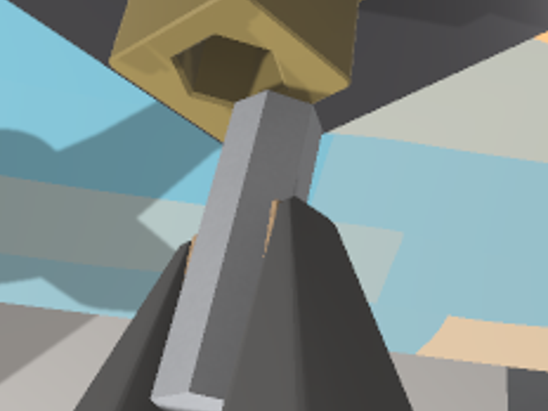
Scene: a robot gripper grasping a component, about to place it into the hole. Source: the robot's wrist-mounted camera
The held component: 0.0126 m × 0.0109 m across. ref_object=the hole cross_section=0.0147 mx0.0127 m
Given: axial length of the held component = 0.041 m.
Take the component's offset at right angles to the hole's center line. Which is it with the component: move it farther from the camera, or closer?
Move it closer to the camera, 6.1 mm.
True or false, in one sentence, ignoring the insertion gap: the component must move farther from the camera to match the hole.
False, it must not move farther from the camera.
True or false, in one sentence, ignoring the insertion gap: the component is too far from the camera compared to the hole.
True, it is too far from the camera.
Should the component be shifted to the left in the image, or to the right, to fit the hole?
It should be shifted to the left.
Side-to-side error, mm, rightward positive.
7.3 mm
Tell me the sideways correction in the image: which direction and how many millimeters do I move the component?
Left, 7.3 mm
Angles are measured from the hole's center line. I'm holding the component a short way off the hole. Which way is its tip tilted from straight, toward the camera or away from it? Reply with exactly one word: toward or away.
toward
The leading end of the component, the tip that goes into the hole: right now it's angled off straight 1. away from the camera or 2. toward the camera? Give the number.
2
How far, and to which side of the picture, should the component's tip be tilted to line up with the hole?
4° to the left
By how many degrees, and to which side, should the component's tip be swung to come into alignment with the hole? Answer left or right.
4 degrees, left
